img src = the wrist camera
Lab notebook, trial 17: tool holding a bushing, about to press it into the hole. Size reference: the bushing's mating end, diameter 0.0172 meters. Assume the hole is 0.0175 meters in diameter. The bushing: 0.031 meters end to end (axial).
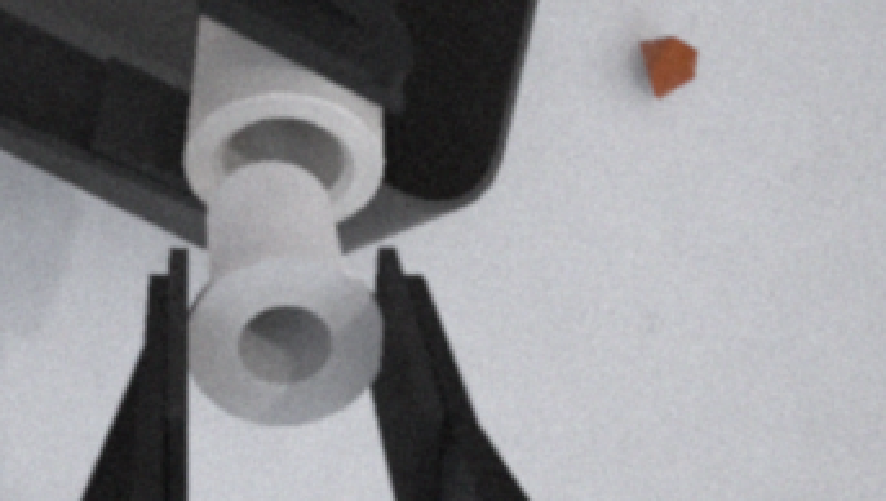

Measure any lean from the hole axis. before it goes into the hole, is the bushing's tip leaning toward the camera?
no
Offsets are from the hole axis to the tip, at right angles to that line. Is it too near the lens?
No
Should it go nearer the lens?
Yes
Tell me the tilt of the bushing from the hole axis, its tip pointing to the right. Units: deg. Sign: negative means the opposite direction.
-4.6
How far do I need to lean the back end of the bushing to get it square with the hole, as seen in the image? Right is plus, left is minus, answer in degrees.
-4.6°
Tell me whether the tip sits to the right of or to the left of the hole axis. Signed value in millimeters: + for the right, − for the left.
-1.7
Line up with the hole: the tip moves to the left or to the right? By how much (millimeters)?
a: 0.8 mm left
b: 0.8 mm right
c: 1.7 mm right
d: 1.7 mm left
c
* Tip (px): (269, 217)
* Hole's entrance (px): (283, 168)
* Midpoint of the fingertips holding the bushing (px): (280, 313)
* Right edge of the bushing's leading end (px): (331, 217)
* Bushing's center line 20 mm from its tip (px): (278, 293)
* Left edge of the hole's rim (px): (222, 166)
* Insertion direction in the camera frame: [0.07, -0.72, 0.69]
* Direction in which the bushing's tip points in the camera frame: [-0.01, -0.44, 0.90]
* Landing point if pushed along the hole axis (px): (271, 173)
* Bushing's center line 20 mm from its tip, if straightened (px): (264, 334)
